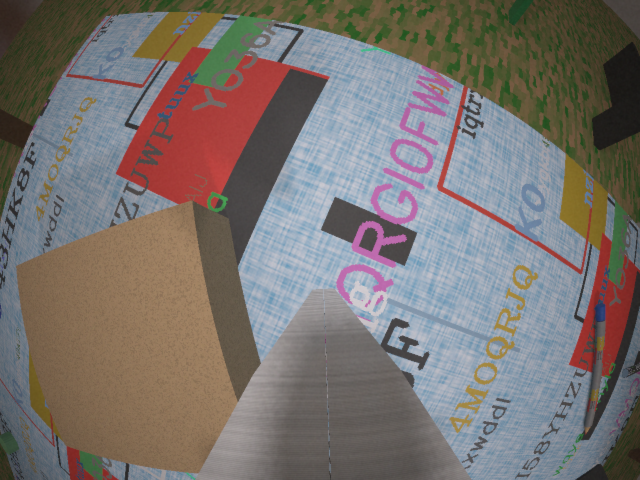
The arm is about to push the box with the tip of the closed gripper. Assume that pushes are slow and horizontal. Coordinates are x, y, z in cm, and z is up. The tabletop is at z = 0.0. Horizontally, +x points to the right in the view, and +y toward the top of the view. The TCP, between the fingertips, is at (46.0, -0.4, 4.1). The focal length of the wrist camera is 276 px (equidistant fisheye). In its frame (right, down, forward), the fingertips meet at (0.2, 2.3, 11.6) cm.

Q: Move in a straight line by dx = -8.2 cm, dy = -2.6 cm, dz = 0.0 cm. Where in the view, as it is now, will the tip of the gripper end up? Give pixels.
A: (157, 339)

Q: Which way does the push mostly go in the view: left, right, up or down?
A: left

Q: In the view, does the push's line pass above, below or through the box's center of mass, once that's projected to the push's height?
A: Through it

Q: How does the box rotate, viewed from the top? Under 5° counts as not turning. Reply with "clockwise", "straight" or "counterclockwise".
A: straight
